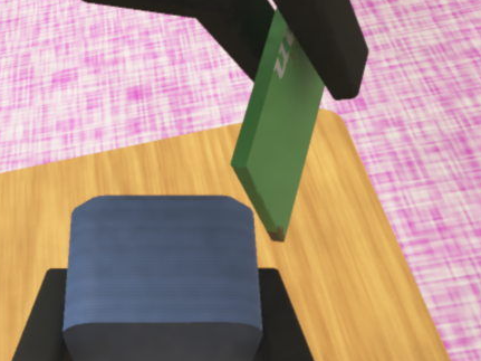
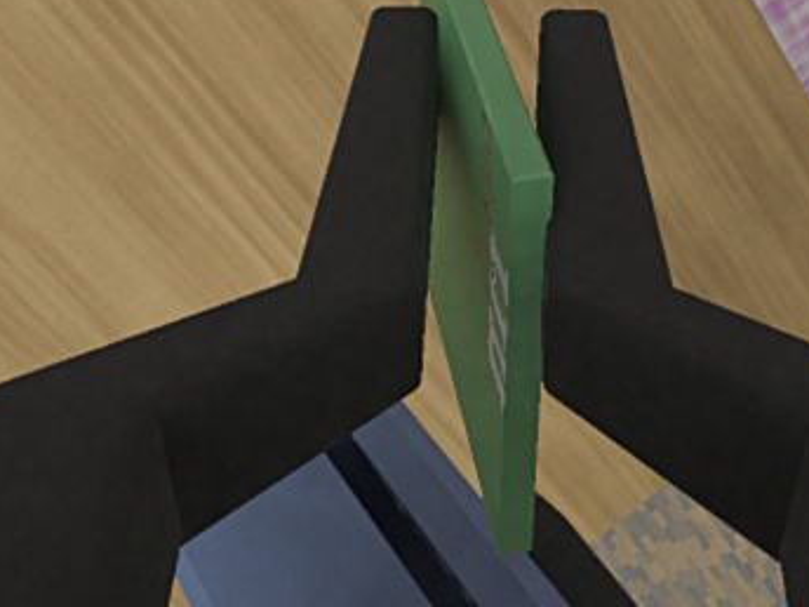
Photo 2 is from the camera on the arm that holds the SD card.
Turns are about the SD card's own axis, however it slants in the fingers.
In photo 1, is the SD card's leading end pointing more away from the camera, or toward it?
Toward

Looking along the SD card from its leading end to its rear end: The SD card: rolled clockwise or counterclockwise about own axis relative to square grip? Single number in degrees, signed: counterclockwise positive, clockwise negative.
-14

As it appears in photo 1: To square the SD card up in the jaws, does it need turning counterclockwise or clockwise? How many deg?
Counterclockwise, 14°
